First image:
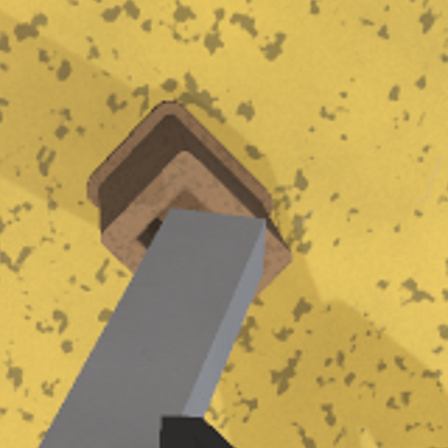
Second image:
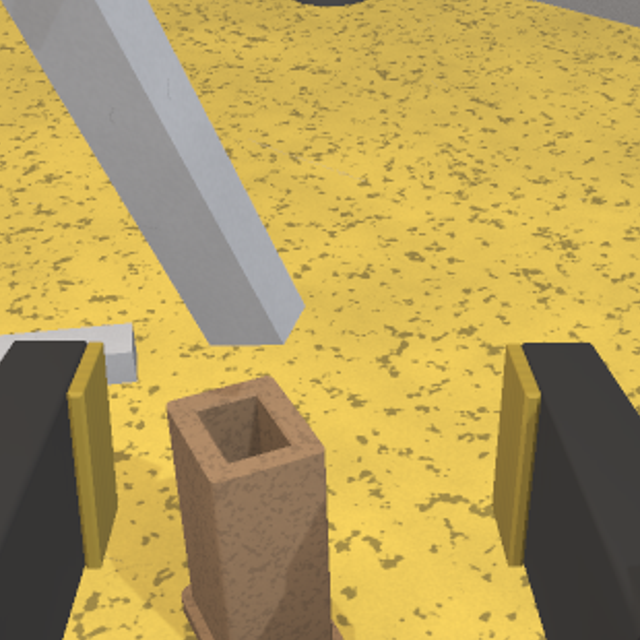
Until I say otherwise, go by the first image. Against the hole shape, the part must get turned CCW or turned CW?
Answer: CW

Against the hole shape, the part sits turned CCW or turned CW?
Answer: CCW

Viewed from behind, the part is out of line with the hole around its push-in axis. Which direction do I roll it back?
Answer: Clockwise

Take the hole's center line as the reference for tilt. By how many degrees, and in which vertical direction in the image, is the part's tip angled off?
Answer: 14° up

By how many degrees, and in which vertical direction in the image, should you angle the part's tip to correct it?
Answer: 14° down

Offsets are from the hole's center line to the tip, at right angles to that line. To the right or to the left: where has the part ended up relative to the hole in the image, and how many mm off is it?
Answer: To the right, 2 mm

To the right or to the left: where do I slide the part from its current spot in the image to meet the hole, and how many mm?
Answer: To the left, 2 mm

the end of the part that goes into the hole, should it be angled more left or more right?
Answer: left

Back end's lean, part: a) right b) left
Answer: b

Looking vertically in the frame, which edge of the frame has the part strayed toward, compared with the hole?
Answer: The top edge

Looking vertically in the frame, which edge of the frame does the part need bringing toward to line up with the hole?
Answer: The bottom edge

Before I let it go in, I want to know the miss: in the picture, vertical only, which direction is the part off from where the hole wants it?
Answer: Up
